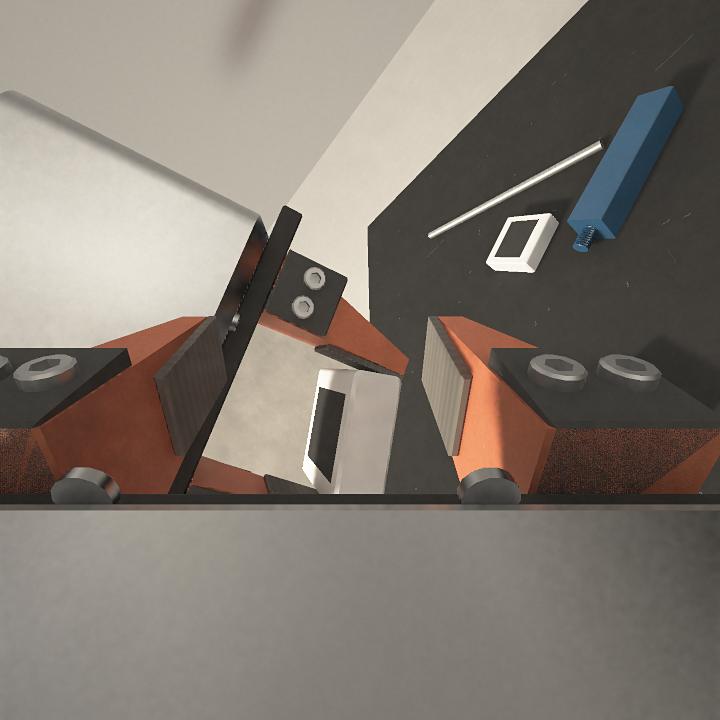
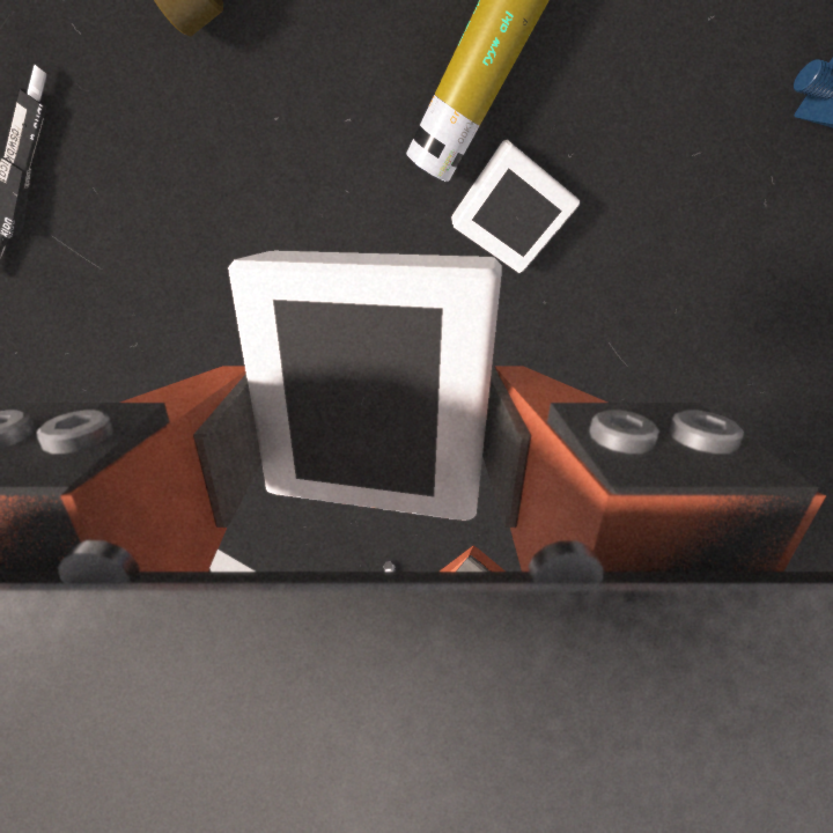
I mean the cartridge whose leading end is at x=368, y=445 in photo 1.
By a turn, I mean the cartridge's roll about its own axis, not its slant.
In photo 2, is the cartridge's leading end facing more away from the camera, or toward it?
Away

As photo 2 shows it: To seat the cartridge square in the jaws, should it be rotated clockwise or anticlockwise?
Anticlockwise

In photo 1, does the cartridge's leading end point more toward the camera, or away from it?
Toward

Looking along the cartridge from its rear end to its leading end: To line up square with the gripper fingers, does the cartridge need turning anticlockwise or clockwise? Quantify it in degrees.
12° anticlockwise

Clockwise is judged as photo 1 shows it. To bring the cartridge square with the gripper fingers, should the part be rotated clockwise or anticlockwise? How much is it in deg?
12° clockwise
